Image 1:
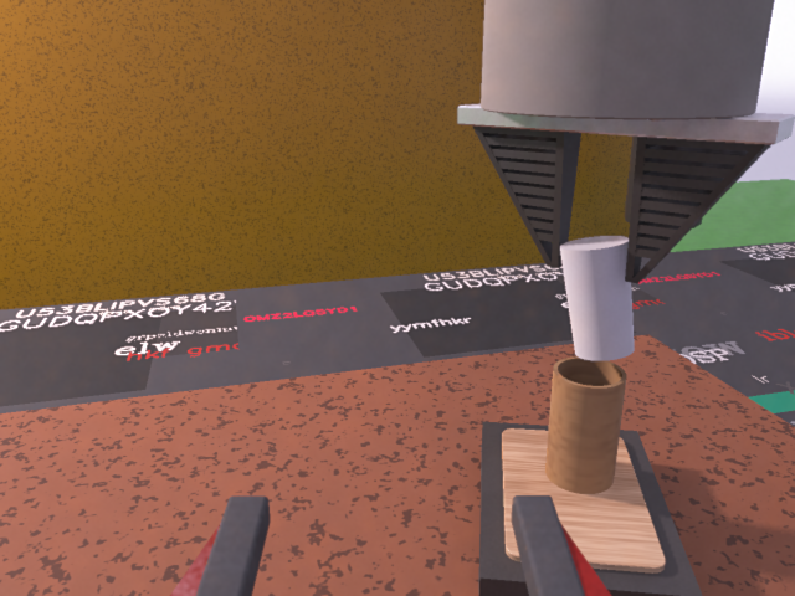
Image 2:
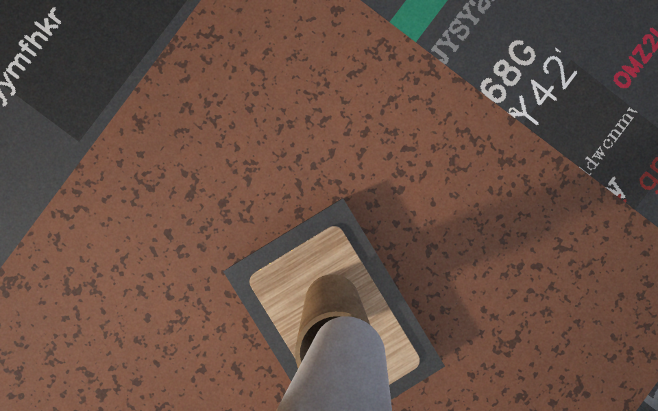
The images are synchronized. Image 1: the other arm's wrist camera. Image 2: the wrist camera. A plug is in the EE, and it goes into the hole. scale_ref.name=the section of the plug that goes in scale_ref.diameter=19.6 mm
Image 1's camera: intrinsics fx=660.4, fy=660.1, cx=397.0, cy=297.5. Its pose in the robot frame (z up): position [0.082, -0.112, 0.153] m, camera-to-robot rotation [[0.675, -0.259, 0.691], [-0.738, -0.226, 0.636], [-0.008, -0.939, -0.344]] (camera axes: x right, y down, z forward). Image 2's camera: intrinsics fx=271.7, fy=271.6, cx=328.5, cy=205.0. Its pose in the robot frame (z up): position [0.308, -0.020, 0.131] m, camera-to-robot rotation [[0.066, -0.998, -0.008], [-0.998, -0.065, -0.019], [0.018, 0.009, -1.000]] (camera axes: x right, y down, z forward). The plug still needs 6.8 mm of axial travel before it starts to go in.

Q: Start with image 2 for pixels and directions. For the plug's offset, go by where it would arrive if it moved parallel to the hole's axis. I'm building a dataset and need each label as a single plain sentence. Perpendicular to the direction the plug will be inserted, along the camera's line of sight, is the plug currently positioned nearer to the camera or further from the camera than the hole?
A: It is positioned nearer to the camera.
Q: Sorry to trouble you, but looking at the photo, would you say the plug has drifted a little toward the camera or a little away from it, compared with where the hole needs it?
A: toward
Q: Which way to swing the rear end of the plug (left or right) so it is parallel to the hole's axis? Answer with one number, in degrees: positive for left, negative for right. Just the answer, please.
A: -11
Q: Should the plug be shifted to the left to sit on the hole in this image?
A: Yes
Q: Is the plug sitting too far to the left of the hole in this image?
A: No
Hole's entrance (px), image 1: [589, 371]
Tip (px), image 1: [604, 350]
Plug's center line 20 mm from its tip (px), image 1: [598, 291]
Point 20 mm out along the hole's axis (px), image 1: [595, 314]
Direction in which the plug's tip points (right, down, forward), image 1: [0.16, 0.96, 0.23]
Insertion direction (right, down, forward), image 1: [0.01, 0.94, 0.34]
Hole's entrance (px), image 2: [336, 352]
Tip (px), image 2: [348, 352]
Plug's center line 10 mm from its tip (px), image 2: [343, 377]
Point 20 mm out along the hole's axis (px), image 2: [341, 406]
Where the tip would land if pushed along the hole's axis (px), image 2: [346, 338]
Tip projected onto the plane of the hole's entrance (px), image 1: [602, 369]
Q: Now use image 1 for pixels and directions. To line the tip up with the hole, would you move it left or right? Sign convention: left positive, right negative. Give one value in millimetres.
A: 3.9
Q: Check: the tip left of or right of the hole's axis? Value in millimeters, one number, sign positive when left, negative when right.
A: -3.9
